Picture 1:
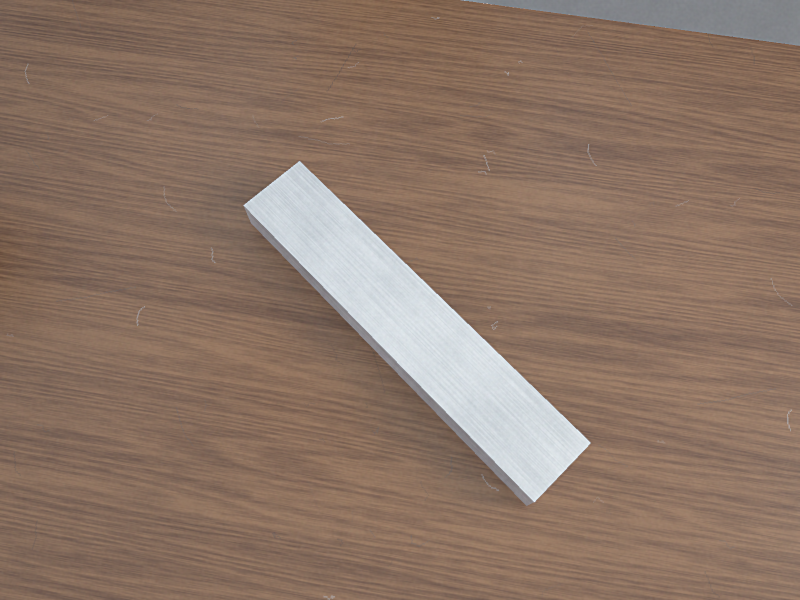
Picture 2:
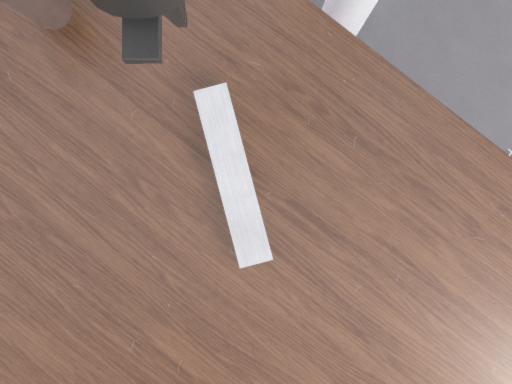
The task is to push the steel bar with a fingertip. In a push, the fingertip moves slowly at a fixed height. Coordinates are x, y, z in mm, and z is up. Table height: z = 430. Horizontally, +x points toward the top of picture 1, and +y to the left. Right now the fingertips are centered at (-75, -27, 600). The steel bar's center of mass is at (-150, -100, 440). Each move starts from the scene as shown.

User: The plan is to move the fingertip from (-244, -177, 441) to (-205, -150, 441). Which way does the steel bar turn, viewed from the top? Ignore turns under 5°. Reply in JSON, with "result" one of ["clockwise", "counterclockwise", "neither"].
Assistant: {"result": "neither"}

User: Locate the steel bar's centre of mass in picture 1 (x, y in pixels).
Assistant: (406, 323)

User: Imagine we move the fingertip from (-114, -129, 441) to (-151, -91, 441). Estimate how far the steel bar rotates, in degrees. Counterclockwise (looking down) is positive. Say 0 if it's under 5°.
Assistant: 12

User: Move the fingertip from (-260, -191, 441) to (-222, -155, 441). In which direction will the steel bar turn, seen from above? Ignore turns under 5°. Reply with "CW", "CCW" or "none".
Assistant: none

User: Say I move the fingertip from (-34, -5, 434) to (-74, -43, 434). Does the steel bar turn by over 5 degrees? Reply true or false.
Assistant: false

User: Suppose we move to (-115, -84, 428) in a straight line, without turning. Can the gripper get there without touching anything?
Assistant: No.
